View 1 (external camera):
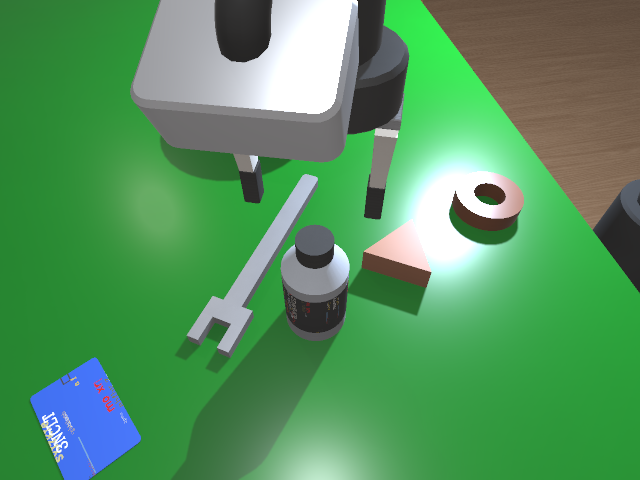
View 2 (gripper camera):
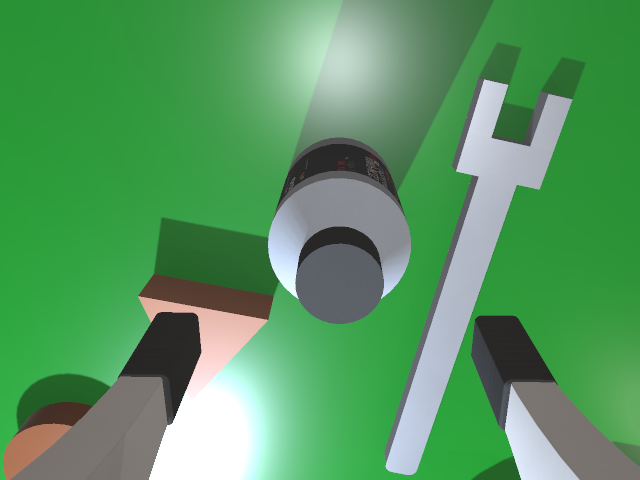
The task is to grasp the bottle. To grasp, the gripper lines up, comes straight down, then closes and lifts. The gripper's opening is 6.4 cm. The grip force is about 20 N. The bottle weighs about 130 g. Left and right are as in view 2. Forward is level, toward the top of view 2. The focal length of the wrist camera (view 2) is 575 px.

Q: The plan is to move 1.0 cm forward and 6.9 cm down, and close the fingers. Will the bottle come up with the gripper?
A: No
